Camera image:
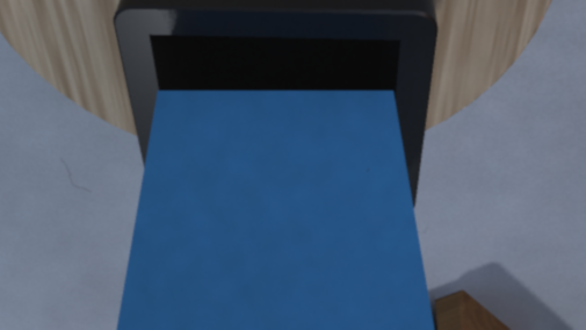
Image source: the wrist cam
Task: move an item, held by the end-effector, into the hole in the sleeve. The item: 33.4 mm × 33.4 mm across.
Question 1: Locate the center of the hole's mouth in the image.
[277, 123]
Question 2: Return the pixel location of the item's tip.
[275, 162]
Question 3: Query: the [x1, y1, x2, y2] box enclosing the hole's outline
[149, 34, 400, 199]
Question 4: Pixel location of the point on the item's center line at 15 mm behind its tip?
[275, 244]
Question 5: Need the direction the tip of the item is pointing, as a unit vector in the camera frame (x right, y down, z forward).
[0.00, -0.61, 0.79]
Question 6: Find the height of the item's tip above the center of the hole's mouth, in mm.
4 mm
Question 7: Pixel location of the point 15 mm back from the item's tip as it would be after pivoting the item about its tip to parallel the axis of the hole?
[267, 245]
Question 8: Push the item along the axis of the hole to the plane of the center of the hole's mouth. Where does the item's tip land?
[277, 141]
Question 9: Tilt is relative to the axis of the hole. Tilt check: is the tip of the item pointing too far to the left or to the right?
left
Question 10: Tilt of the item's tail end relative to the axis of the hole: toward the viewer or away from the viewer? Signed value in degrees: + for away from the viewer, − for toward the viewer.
-1
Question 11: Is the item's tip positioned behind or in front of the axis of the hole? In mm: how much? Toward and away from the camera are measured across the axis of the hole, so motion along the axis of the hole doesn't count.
Behind, 4 mm
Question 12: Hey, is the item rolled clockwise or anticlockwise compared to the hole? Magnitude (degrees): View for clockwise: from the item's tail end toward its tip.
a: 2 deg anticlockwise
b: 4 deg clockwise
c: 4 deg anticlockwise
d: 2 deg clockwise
d
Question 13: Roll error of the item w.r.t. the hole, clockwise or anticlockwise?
Clockwise
